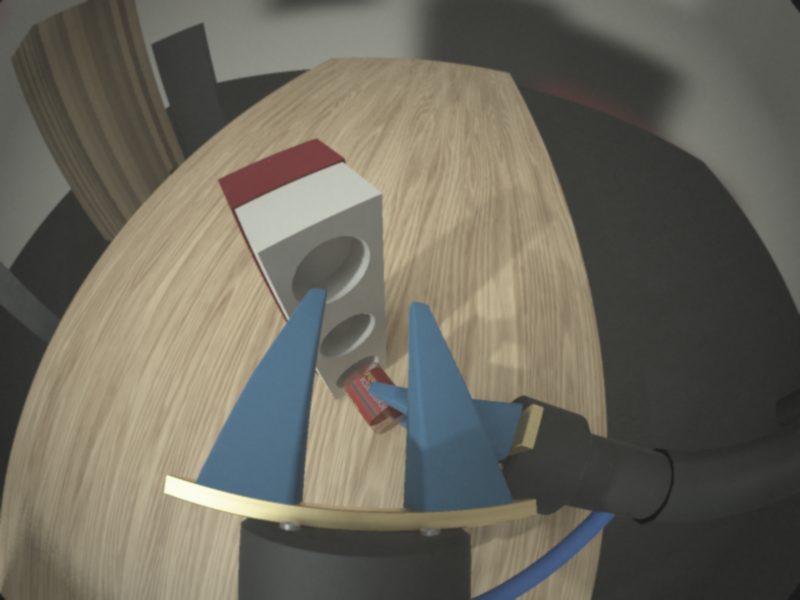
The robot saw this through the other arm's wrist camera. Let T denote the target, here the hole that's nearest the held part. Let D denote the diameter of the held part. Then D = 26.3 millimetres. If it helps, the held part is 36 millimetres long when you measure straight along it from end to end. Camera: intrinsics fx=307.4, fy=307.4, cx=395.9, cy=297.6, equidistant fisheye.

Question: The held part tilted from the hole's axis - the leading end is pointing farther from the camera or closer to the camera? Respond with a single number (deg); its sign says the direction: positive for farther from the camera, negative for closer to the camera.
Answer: 0

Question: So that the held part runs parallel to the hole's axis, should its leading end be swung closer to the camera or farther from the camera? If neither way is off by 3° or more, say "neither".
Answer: neither

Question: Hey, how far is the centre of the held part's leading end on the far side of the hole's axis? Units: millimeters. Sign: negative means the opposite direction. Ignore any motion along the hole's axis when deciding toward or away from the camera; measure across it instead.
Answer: 16.8

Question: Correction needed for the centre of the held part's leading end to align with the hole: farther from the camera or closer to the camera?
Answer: Closer
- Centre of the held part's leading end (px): [359, 374]
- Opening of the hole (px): [348, 336]
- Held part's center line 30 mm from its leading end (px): [389, 413]
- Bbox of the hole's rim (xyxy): [321, 314, 373, 357]
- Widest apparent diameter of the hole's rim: 62 px
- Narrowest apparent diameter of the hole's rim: 28 px
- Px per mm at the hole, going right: 1.7
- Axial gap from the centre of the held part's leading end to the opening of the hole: 16.3 mm
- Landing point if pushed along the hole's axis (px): [344, 354]
